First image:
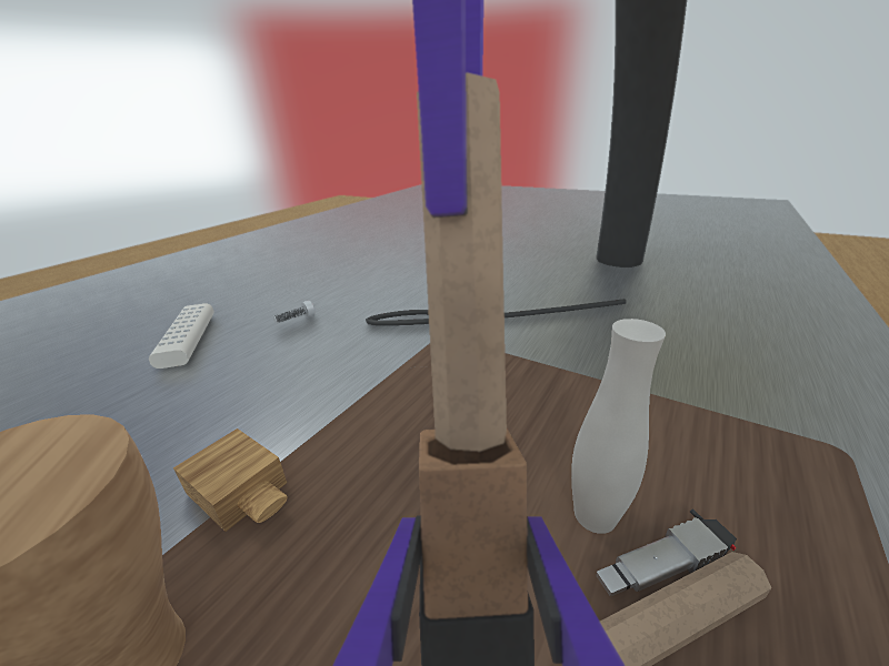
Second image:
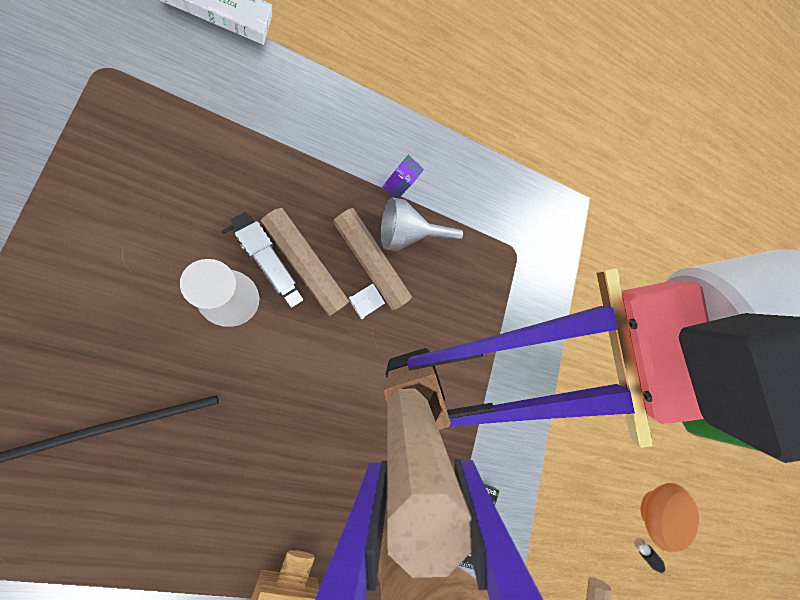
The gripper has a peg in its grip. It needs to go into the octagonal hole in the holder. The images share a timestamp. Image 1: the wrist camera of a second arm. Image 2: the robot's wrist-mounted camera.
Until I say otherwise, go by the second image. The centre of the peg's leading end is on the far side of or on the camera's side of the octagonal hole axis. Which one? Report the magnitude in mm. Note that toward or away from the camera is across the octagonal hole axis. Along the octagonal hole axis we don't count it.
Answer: 0.3 mm to the camera's side
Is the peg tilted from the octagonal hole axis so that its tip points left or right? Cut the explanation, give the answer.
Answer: left
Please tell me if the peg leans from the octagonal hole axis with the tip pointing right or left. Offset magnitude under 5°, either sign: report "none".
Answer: none
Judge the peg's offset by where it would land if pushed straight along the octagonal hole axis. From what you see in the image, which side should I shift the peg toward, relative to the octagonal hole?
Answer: The right
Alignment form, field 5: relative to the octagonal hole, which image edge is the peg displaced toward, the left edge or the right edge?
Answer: Left edge
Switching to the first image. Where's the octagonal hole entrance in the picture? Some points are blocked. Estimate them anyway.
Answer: [467, 444]
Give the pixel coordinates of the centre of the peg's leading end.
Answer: [471, 434]
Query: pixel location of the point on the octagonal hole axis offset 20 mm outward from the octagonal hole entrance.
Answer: [465, 370]
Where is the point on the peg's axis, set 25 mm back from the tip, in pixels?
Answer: [468, 344]
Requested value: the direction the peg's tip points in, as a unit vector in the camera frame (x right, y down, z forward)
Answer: [0.05, 0.98, 0.17]
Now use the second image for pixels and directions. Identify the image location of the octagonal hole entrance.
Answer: [417, 408]
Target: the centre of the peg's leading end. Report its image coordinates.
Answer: [407, 408]
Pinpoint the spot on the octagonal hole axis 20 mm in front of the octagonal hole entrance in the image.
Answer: [418, 424]
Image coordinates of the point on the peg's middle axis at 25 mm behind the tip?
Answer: [411, 429]
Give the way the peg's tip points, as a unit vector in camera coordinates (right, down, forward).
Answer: [-0.02, -0.02, 1.00]
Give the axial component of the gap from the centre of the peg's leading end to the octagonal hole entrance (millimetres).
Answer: 1.1
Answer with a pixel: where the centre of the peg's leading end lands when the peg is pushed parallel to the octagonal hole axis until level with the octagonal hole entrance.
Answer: [407, 407]
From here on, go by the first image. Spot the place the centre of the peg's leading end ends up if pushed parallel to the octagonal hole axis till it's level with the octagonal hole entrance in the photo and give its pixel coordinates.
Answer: [471, 438]
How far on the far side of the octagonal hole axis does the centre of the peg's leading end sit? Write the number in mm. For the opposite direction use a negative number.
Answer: 4.4
